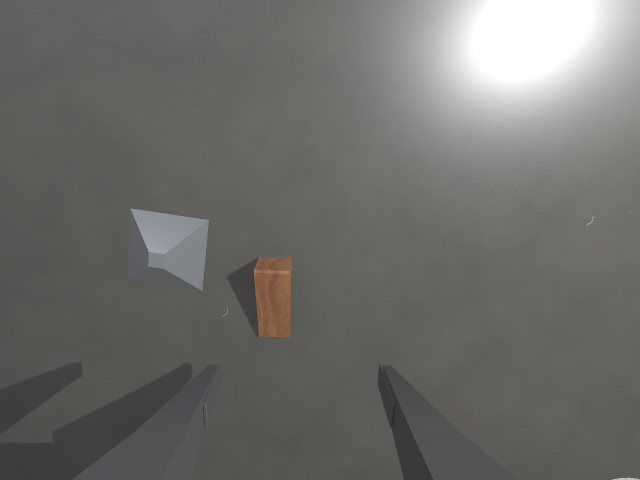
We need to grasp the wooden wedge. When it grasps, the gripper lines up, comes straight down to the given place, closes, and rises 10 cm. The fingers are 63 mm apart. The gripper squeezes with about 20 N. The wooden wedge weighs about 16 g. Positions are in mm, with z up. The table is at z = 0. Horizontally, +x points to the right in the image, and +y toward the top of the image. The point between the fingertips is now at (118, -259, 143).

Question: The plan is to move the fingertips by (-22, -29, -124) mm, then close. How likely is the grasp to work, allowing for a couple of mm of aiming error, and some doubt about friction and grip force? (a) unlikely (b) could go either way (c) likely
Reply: b

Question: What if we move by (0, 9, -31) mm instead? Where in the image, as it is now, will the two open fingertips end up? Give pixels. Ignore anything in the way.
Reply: (233, 318) and (367, 319)

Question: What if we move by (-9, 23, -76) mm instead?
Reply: (230, 260) and (340, 262)

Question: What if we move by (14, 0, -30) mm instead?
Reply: (264, 336) and (395, 337)

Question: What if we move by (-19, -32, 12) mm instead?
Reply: (173, 464) and (333, 463)
